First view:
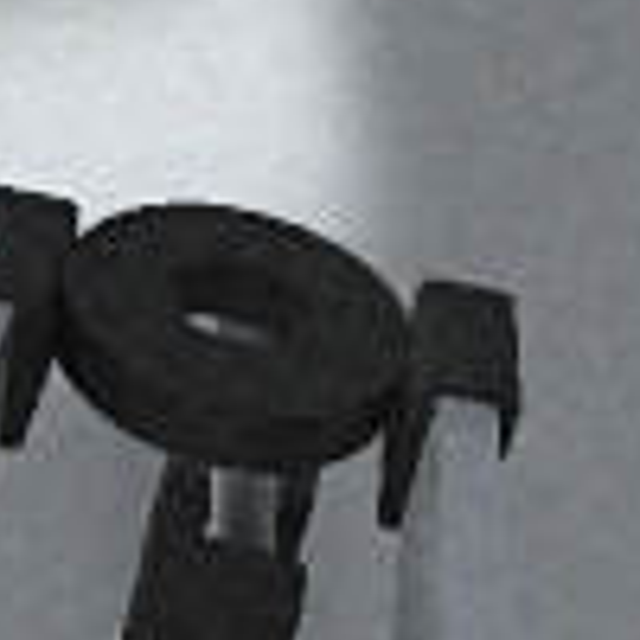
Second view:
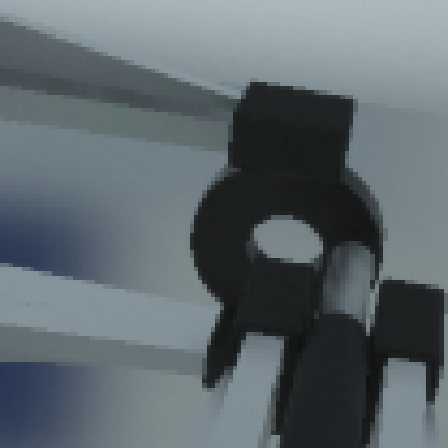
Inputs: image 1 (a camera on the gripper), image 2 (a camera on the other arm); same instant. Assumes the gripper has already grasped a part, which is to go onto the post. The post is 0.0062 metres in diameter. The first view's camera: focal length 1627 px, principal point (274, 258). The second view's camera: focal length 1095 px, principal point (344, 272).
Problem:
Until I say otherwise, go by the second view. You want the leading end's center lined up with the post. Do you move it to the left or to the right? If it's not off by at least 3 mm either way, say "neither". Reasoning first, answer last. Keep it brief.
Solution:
Leading end at (285, 251), post at (351, 262)
Gap along the axis ≈ 2.8 mm
Pushed straight on, it lands at (283, 257)
Its miss has a component of 67.0 px to the left
Scale that way ≈ 7.01 px/mm
Offset = 67.0 / 7.01 = 9.6 mm
Answer: right
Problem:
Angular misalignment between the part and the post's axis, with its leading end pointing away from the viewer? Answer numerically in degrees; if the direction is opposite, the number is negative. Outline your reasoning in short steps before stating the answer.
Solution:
Leading end at (285, 251)
10 mm back along its center line: (294, 219)
If it were straight, that would be at (293, 231)
The difference has a component of 12.2 px toward the viewer
At about 6.22 px/mm, that's 12.2 / 6.22 = 2.0 mm
Its tail end leans asin(2.0 / 10) = 12° that way, so its leading end points away from the viewer
Answer: 12
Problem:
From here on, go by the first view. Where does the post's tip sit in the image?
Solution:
(250, 322)
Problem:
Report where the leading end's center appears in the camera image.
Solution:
(225, 358)
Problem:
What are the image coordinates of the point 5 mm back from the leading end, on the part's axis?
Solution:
(238, 308)
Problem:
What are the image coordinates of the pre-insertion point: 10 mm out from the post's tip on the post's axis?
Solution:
(253, 222)
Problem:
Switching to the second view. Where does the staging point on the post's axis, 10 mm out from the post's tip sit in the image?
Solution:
(355, 241)
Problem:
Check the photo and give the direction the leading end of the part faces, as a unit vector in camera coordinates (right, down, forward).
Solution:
[-0.09, 0.50, -0.86]
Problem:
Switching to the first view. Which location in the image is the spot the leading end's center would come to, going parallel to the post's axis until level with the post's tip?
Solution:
(224, 386)
